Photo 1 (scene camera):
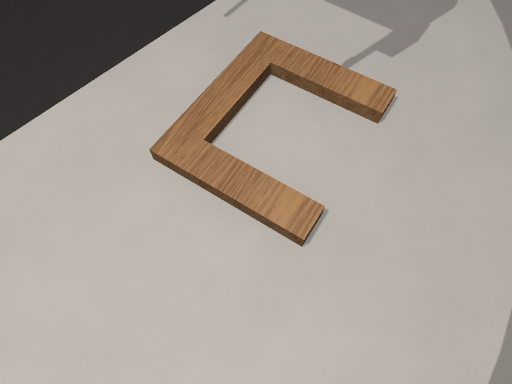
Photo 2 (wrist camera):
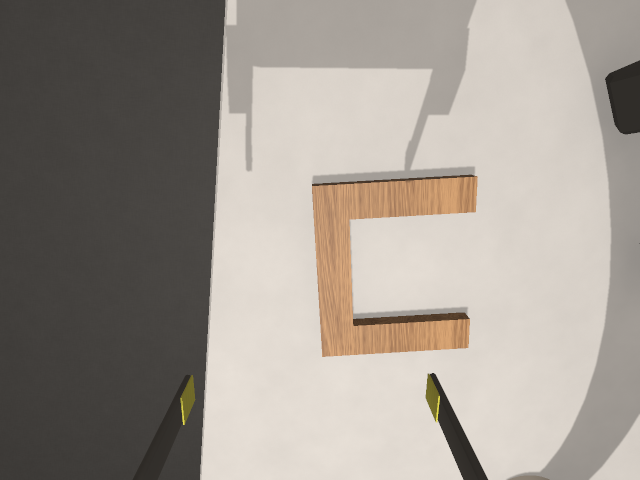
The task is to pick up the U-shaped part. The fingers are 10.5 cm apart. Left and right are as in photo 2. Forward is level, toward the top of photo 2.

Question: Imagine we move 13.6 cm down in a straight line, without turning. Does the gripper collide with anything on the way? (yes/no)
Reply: no
